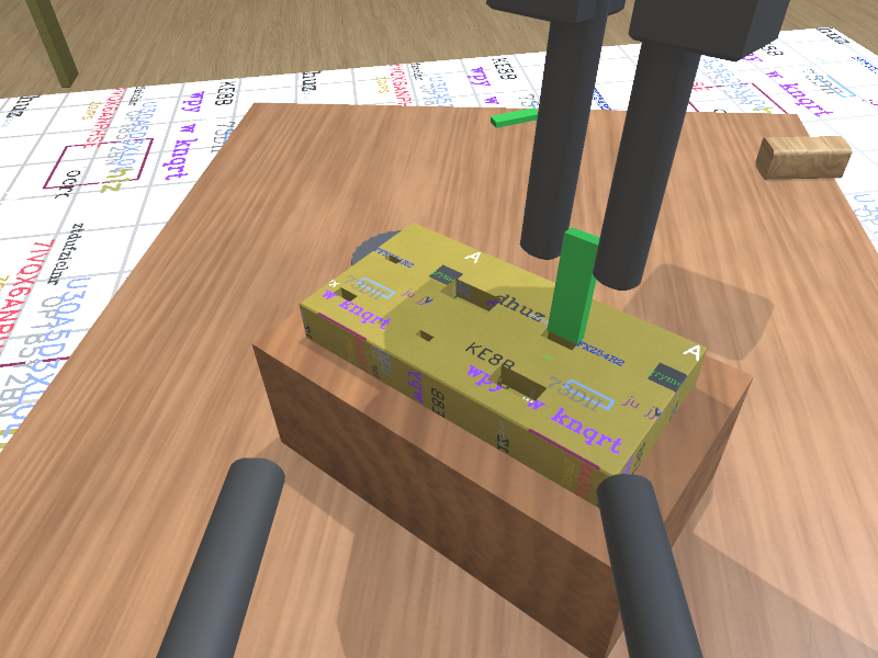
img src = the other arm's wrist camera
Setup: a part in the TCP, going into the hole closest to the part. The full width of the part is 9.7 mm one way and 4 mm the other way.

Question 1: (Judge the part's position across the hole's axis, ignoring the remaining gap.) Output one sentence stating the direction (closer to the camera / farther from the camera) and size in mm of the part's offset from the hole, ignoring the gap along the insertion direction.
The part is 5 mm closer to the camera.
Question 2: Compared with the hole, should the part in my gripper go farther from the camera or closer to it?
It should go farther from the camera.
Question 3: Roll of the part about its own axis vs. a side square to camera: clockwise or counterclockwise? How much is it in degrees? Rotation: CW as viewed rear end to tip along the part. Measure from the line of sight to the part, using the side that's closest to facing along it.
Clockwise, 23°
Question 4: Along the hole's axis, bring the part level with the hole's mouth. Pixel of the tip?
(563, 350)
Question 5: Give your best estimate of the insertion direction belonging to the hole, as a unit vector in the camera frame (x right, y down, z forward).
[0.03, 0.74, 0.68]
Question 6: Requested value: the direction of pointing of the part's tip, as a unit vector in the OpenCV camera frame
[-0.05, 0.80, 0.59]
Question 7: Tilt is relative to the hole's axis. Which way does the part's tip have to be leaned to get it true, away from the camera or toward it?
Away
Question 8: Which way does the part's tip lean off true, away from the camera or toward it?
Toward
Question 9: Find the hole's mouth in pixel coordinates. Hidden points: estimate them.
(560, 337)
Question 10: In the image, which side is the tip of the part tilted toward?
Left
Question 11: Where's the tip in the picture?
(565, 334)
